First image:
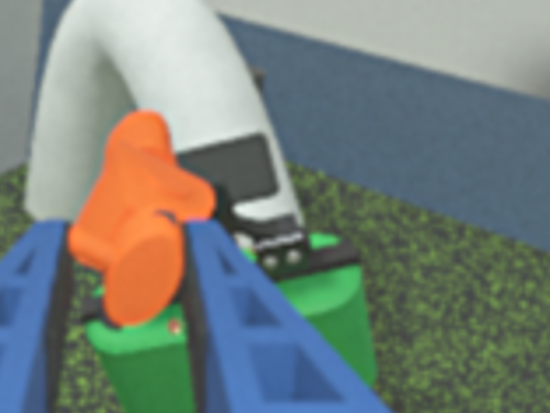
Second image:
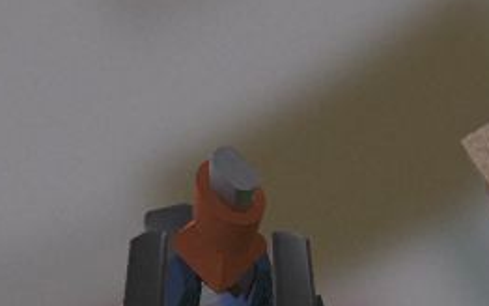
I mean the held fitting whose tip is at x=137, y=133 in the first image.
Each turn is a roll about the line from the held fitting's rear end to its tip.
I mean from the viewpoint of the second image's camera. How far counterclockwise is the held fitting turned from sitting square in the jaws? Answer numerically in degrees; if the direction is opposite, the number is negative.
27
